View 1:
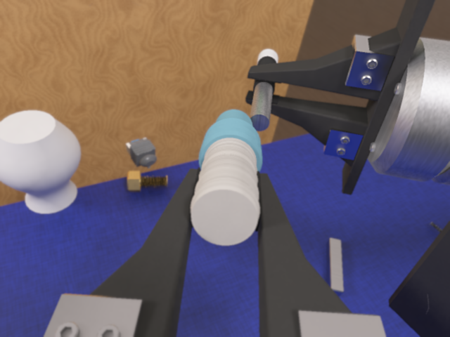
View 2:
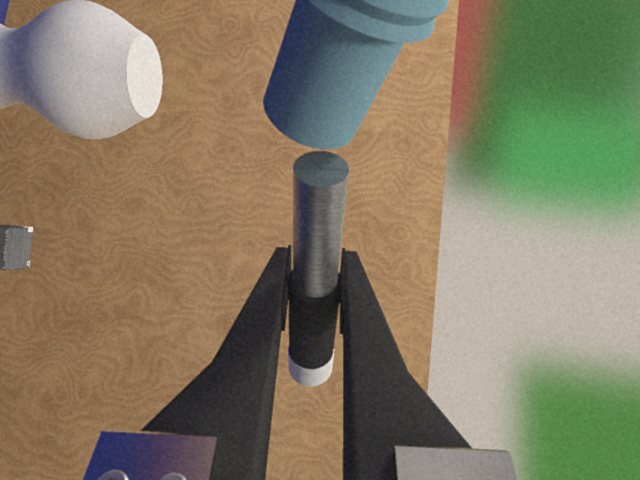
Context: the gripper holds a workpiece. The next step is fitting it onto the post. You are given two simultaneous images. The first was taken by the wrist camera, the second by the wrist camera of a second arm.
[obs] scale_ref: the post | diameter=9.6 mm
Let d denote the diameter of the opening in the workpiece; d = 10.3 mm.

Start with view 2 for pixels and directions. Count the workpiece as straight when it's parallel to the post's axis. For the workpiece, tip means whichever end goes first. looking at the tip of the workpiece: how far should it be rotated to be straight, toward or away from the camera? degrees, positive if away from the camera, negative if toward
-4.9°
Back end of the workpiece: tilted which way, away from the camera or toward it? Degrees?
Toward the camera, 4.9°
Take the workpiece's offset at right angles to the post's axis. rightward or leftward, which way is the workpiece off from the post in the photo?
leftward
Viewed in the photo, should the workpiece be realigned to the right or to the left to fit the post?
Right
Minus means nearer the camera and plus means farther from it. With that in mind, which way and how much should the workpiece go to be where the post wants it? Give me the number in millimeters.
-11.5 mm
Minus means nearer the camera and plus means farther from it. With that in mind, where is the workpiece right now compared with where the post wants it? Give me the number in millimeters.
+11.5 mm
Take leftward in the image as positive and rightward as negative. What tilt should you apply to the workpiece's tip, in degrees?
-17.9°
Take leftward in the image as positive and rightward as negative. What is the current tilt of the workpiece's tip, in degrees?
17.9°
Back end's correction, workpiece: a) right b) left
b
